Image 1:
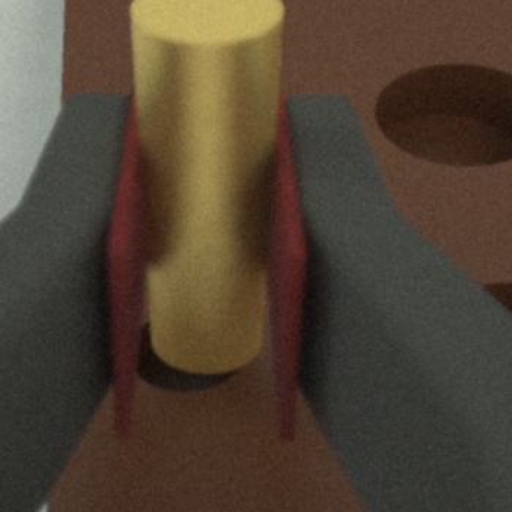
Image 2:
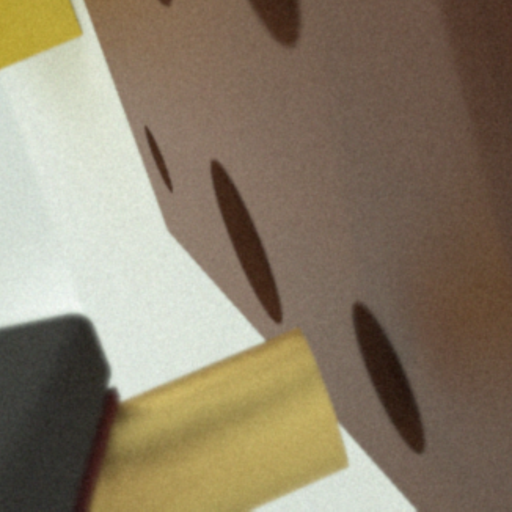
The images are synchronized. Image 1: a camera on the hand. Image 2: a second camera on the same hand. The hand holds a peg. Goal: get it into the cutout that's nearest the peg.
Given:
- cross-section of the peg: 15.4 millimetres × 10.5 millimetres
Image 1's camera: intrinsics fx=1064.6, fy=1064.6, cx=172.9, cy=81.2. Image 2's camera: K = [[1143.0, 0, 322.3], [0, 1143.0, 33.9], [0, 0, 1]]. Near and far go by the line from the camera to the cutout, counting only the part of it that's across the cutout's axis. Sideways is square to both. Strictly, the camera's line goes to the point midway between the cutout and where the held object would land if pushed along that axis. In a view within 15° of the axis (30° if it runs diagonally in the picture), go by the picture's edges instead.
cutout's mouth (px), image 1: (186,350)
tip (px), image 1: (206,340)
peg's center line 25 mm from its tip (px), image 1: (206,231)
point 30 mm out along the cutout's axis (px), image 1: (183,254)
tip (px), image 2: (323,397)
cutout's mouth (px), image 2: (387,378)
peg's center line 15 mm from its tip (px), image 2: (175,461)
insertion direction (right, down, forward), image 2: [0.87, -0.37, 0.33]
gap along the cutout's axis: 7.4 mm
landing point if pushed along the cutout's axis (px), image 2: (388,361)
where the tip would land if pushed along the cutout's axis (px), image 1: (206,360)
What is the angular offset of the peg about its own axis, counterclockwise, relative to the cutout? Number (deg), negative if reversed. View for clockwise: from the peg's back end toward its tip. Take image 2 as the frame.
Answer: -3.5
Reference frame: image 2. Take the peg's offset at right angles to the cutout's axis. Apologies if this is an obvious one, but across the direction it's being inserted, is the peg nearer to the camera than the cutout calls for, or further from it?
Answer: nearer
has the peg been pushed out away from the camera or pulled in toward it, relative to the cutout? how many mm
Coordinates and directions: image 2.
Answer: pulled in toward the camera, 3.1 mm
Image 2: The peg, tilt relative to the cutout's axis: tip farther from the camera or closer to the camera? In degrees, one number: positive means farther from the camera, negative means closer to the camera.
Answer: -6.8
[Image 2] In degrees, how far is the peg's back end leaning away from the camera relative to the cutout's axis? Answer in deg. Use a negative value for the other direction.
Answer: 6.8
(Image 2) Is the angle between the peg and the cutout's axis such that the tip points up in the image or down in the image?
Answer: down
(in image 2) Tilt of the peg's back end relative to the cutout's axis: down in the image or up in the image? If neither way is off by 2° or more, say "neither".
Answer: up
